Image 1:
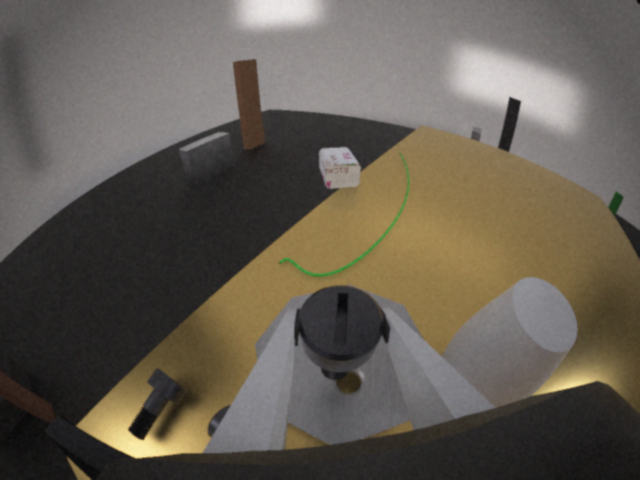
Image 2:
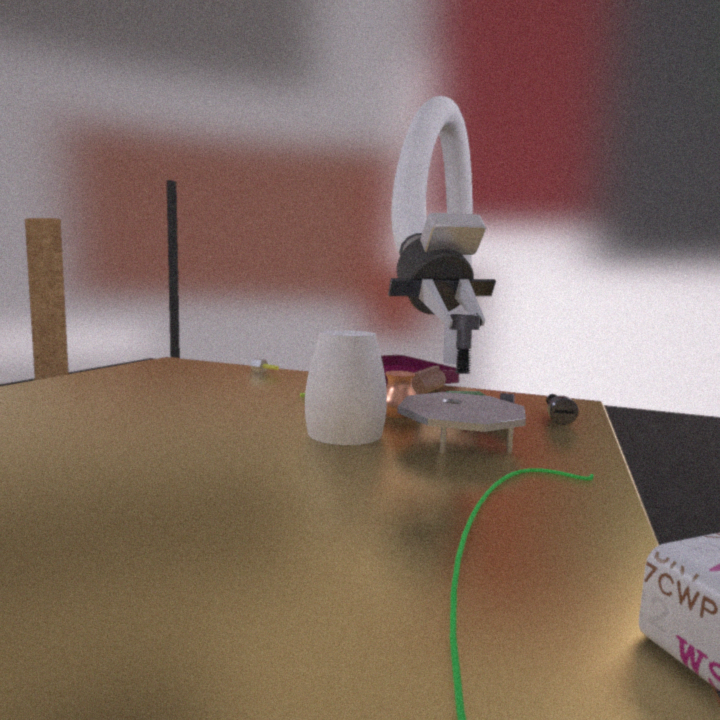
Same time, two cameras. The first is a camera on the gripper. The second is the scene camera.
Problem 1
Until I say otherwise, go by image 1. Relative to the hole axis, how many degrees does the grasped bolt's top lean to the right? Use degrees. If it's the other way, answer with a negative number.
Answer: 1
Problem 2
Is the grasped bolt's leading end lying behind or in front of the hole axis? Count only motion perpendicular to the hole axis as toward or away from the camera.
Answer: In front
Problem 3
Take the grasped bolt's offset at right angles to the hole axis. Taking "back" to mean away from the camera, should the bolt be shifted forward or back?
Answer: back
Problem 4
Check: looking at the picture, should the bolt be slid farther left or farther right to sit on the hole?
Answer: Farther right
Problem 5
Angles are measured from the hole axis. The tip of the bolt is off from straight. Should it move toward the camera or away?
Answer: toward
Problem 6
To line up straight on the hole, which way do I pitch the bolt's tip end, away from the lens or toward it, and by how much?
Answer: Toward the lens, 4°
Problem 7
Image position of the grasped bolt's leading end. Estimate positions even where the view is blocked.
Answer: (335, 367)
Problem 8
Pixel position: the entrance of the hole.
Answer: (349, 380)
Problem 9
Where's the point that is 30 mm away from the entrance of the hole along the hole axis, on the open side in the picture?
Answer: (353, 364)
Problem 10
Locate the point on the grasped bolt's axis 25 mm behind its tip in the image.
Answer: (337, 352)
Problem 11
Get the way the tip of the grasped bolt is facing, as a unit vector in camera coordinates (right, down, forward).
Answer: [0.03, 0.70, 0.72]
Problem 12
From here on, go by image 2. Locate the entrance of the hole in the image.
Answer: (452, 401)
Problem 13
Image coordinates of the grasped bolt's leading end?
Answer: (462, 373)
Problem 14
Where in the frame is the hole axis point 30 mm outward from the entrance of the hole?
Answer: (453, 372)
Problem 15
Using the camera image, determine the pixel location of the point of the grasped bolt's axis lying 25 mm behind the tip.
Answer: (463, 348)
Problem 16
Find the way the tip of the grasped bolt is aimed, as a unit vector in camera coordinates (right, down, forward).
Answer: [-0.02, 1.00, 0.08]
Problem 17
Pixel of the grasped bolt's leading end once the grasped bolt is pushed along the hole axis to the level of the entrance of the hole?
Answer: (461, 401)
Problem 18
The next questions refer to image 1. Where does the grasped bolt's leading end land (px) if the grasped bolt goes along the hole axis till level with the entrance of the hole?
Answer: (333, 382)
